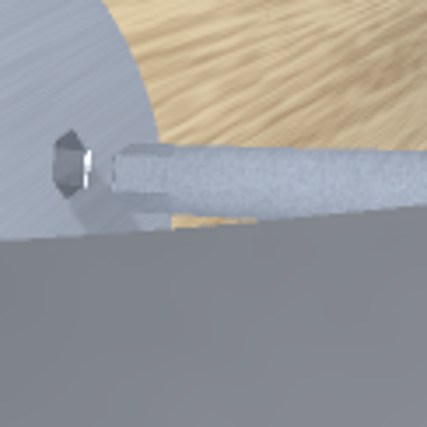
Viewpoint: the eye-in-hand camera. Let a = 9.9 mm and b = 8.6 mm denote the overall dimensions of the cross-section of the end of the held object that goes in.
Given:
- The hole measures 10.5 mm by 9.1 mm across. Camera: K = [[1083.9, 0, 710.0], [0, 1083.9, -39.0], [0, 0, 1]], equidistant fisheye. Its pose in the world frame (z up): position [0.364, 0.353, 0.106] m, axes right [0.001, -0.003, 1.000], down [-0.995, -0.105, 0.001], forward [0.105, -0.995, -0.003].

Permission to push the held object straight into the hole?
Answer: No. Move the held object 0.11 cm up in the image. Then push it straight in.

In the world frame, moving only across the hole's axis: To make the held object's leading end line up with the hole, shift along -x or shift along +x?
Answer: +x

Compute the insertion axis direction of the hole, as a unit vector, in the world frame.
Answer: [0.00, 0.00, -1.00]

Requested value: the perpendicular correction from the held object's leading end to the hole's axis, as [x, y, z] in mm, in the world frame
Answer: [1.0, -0.6, 0.0]

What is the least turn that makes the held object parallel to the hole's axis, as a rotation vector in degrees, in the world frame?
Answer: [2, -1, 0]

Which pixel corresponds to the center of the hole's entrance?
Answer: [71, 164]

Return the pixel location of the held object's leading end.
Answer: [126, 176]

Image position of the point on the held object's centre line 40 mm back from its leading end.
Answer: [383, 187]

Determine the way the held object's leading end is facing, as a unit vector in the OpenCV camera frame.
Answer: [-1.00, 0.02, 0.03]

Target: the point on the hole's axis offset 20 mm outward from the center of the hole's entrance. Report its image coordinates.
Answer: [186, 173]

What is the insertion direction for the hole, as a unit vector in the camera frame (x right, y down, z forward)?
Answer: [-1.00, 0.00, 0.00]

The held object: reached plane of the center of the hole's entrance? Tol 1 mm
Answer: No

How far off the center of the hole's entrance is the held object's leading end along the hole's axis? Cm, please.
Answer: 1.01 cm

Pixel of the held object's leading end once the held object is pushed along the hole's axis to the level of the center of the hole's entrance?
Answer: [69, 171]

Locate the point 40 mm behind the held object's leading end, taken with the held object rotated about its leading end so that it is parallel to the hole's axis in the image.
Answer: [386, 193]
